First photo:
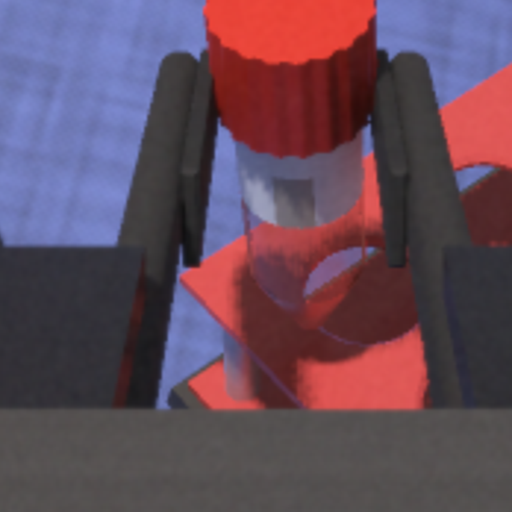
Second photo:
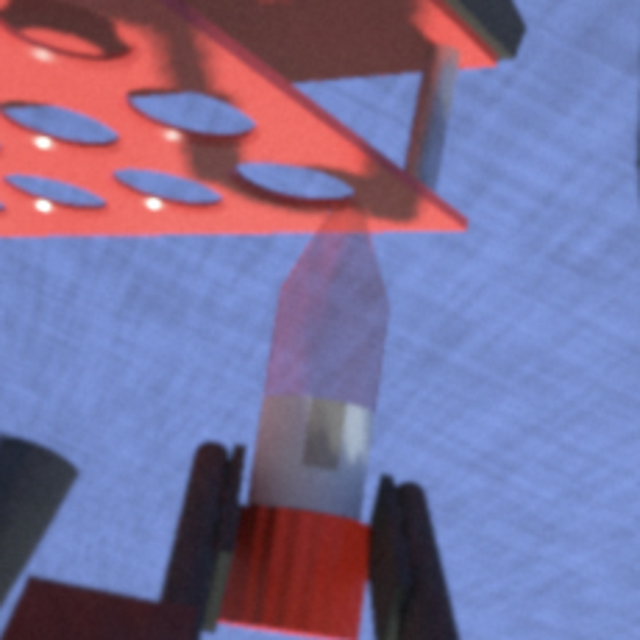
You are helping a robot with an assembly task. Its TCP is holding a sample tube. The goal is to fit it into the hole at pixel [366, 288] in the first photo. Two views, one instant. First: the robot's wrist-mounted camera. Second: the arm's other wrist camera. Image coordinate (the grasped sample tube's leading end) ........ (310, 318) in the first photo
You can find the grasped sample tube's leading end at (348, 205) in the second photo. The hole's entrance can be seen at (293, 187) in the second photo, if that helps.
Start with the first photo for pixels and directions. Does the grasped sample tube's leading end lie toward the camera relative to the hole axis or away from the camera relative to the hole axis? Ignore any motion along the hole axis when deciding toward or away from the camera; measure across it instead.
Toward
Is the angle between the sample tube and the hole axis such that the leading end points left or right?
Right
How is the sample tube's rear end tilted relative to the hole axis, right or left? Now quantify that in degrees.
Left, 3°
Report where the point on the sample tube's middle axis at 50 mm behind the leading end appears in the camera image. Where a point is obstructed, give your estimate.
(291, 34)
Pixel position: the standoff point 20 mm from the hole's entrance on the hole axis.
(371, 186)
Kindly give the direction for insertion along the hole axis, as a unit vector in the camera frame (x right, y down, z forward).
[0.00, 0.75, 0.66]
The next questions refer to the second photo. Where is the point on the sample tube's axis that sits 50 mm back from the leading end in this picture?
(291, 594)
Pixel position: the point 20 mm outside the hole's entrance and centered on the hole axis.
(263, 331)
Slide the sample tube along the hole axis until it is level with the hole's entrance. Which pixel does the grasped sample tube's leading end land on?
(352, 184)
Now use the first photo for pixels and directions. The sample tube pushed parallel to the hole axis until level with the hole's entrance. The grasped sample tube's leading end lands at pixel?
(310, 332)
